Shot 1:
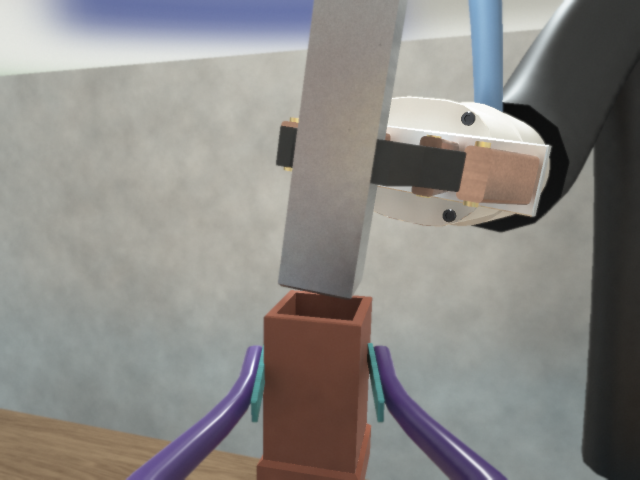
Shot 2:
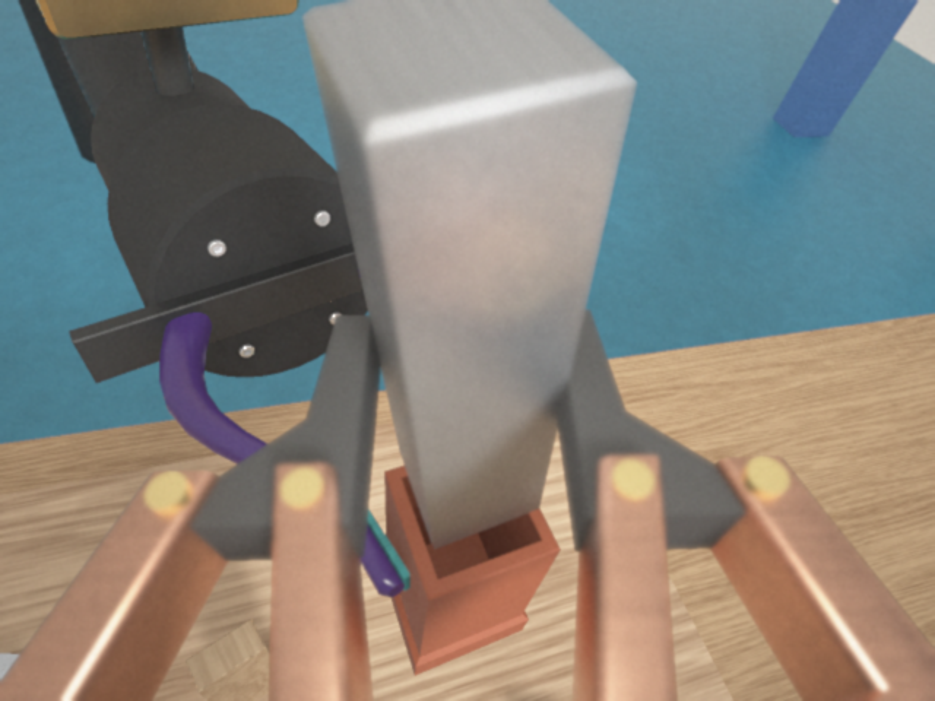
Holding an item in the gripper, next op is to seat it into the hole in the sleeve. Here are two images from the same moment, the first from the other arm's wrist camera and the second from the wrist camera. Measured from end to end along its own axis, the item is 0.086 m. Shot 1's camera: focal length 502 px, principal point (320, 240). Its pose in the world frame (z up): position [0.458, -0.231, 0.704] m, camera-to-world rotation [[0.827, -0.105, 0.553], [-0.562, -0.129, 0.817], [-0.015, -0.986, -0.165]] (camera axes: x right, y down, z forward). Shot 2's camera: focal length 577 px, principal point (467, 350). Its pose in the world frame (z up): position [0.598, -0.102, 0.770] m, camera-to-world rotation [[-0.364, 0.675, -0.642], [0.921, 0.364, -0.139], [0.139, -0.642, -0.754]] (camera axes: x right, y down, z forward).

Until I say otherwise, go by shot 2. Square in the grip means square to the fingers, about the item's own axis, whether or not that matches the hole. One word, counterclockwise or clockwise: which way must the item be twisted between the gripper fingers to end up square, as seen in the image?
clockwise

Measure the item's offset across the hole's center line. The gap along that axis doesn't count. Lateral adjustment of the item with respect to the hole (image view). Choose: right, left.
Right

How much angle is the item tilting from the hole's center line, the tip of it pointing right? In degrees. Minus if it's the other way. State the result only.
6

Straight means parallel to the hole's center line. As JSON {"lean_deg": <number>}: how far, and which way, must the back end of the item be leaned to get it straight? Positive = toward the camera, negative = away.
{"lean_deg": -4}

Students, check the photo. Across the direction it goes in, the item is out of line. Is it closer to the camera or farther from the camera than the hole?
Farther

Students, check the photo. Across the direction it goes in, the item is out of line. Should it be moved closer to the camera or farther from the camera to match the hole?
Closer

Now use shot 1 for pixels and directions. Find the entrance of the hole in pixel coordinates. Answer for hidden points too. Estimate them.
(321, 305)

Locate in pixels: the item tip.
(321, 284)

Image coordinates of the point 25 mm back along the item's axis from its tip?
(333, 203)

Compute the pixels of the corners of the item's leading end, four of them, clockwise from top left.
(281, 286), (299, 270), (358, 282), (348, 300)

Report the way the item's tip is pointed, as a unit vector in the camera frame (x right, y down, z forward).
[-0.14, 0.97, 0.20]

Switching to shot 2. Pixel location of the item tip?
(467, 481)

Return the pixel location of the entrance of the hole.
(470, 508)

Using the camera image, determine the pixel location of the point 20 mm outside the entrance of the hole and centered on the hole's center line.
(481, 461)

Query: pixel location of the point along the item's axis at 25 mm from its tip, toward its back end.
(465, 417)

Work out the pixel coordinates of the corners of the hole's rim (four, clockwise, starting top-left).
(401, 477), (497, 447), (542, 540), (437, 579)

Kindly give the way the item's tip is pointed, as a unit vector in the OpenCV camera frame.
[0.01, 0.61, 0.79]

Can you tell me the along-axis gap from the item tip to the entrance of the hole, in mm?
7.5

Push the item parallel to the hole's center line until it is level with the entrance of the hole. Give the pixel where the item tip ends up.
(463, 497)

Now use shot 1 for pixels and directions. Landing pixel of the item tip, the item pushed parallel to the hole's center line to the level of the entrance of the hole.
(321, 308)
